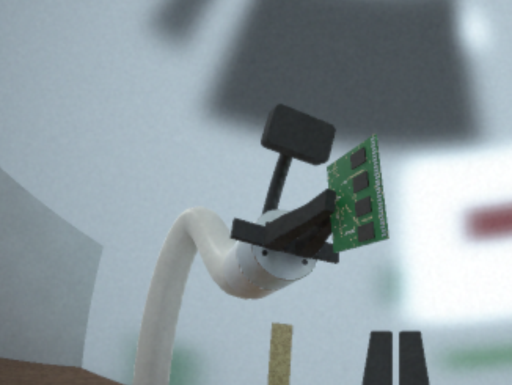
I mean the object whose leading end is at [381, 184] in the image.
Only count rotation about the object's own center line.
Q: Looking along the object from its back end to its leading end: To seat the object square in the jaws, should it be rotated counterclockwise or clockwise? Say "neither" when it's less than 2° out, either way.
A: Counterclockwise
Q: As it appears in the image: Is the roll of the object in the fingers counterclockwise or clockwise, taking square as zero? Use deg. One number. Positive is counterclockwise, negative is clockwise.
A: 13
